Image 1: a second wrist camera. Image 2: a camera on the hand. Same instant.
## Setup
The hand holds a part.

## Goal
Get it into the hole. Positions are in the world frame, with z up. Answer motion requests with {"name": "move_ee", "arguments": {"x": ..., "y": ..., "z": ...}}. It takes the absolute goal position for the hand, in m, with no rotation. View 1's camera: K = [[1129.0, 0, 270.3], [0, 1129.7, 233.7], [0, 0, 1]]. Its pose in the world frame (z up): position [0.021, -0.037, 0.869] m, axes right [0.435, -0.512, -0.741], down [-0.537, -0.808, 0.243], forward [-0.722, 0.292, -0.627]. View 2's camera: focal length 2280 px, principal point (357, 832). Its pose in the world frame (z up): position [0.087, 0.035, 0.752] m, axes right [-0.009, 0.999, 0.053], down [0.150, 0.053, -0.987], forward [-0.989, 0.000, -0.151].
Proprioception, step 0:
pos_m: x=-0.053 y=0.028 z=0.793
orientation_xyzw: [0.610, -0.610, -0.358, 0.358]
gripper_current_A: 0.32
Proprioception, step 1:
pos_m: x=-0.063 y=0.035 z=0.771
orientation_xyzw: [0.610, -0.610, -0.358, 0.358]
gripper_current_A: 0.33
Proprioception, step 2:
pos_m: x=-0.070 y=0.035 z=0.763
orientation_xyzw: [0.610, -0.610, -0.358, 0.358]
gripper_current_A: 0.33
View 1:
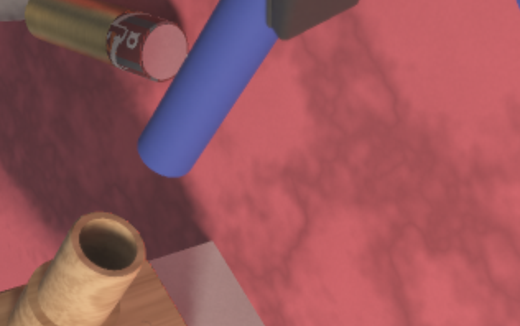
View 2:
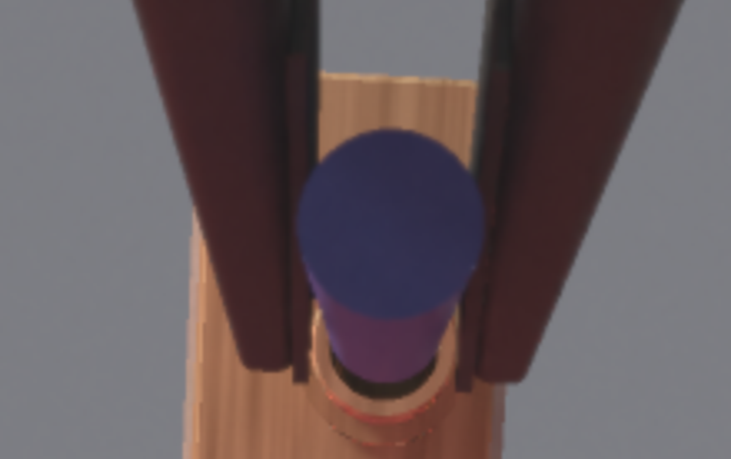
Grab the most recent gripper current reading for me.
0.33 A
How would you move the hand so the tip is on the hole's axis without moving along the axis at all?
{"name": "move_ee", "arguments": {"x": -0.070, "y": 0.035, "z": 0.763}}
